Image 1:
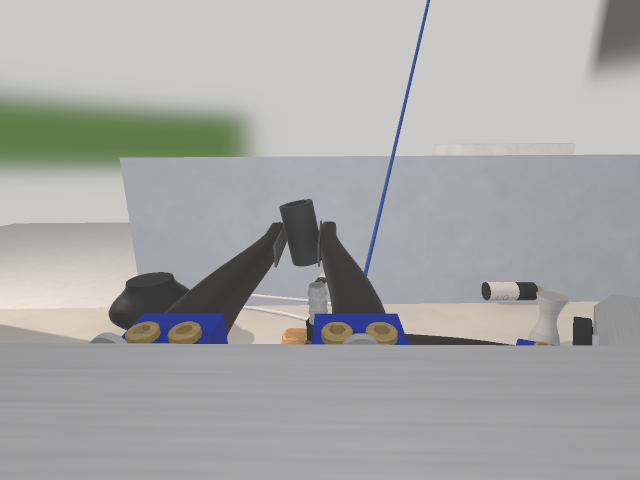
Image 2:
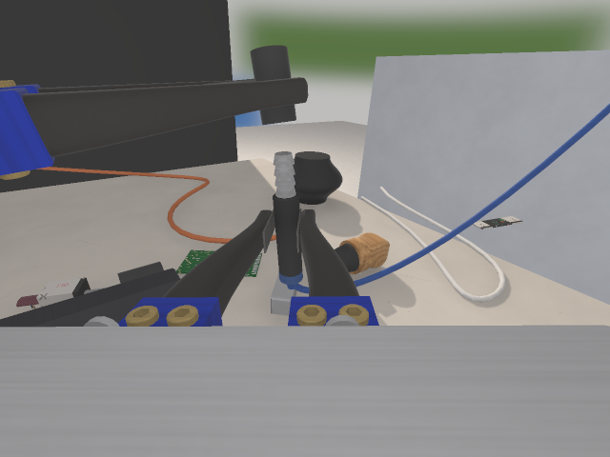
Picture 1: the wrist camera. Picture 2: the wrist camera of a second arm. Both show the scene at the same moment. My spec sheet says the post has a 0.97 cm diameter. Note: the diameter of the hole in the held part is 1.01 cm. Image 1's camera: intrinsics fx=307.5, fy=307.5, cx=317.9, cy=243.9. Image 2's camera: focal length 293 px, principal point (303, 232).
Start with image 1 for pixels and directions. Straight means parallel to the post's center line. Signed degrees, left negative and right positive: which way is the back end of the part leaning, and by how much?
-9°
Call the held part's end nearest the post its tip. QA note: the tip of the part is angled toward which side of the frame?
Right
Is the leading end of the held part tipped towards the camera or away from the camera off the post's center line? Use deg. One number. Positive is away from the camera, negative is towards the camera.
0
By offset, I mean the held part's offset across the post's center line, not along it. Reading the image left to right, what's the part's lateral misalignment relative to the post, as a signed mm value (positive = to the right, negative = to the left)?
-3.4 mm
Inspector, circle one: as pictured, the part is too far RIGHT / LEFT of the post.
Left
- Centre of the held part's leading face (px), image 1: (308, 260)
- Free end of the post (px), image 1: (316, 285)
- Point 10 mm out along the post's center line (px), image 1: (315, 265)
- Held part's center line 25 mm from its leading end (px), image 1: (296, 208)
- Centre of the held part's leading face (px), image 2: (279, 122)
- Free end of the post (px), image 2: (283, 153)
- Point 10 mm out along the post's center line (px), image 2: (281, 129)
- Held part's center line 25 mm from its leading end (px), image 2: (269, 56)
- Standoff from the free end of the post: 12.4 mm
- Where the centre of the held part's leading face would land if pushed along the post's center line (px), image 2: (281, 151)
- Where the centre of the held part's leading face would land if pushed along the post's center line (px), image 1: (309, 284)
